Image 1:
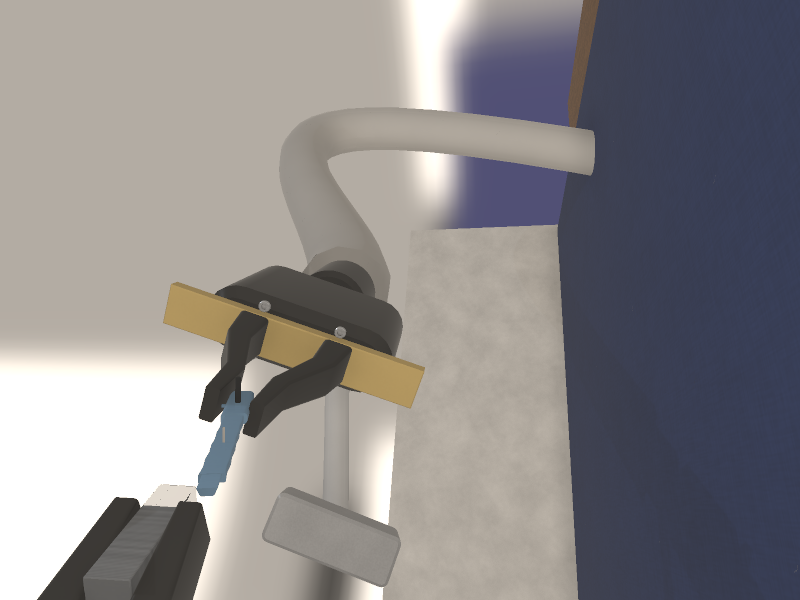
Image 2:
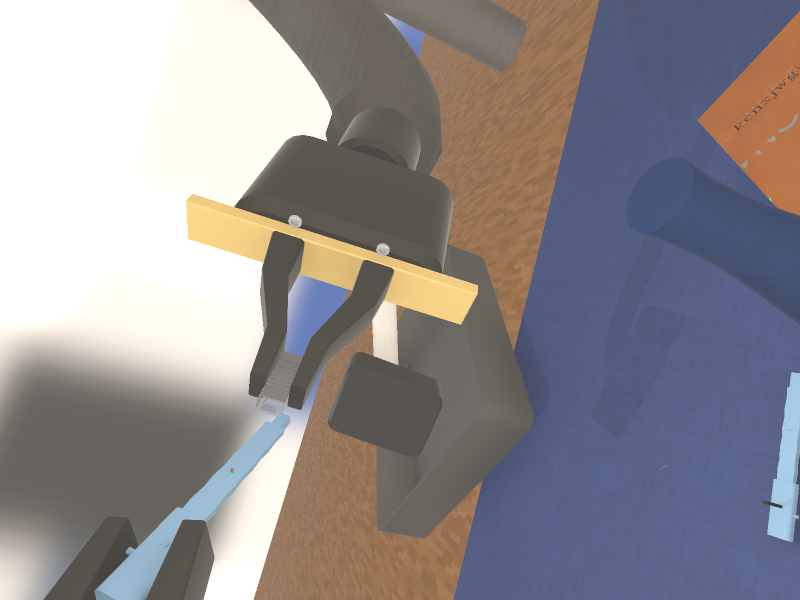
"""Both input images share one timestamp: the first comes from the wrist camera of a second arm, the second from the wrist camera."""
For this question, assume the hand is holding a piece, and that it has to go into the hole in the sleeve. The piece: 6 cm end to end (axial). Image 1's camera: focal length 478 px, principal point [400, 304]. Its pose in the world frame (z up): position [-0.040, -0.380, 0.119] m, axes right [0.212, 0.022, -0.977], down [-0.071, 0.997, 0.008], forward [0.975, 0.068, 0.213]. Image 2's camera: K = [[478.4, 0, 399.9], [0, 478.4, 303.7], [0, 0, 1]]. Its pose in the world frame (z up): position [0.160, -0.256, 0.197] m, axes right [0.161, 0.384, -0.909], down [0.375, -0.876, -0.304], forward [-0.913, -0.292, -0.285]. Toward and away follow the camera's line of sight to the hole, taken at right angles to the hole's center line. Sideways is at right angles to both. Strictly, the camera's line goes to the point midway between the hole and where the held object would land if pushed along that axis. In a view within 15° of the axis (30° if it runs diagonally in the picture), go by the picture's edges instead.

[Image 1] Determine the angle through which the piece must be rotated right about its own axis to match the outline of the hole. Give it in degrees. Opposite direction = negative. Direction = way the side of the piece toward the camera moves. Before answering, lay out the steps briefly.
Across its tip, its midline runs from [196, 492] to [217, 491]
Matched to the hole, that would run from [196, 492] to [217, 491]
So it's rolled about 0°
So: 0
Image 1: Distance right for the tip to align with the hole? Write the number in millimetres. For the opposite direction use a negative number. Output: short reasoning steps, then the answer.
Tip at [206, 492], hole at [179, 495]
Gap along the axis ≈ 1.5 mm
Pushed straight in, it lands at [203, 496]
Its miss has a component of 21.1 px right
Scale that way ≈ 4.96 px/mm
Offset = 21.1 / 4.96 = 4.3 mm
So: -4.3
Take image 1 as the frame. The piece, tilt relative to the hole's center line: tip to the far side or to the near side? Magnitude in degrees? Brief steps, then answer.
Tip at [206, 492]
50 mm back along its center line: [238, 406]
If it were straight, that would be at [273, 390]
The difference has a component of 29.7 px to the far side
At about 2.94 px/mm, that's 29.7 / 2.94 = 10.1 mm
Its rear end leans asin(10.1 / 50) = 12° that way, so its tip points to the near side
So: Near side, 12°
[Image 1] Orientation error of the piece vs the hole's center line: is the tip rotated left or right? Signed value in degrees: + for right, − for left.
7
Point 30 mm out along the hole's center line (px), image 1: [232, 423]
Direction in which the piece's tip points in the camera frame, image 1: [0.20, 0.15, -0.97]
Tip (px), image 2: [284, 416]
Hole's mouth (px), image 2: [268, 408]
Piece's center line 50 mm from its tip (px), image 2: [155, 558]
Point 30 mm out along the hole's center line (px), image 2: [225, 495]
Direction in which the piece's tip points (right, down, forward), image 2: [0.25, -0.30, 0.92]
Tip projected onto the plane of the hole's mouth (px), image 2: [286, 413]
